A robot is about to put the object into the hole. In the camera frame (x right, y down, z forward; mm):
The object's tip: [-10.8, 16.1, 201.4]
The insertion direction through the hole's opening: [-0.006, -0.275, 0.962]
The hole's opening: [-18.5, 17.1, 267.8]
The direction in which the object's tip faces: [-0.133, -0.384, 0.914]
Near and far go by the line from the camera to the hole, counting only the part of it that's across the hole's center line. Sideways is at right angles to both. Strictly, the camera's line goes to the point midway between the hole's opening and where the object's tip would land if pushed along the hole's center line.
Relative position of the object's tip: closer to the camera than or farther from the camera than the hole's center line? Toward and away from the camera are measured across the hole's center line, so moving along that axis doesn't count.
closer

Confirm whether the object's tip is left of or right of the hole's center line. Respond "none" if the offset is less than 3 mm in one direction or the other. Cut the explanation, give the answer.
right

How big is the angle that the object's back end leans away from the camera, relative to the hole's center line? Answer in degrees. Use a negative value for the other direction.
5.5

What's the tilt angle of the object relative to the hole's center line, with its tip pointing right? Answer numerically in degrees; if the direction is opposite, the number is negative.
-8.4
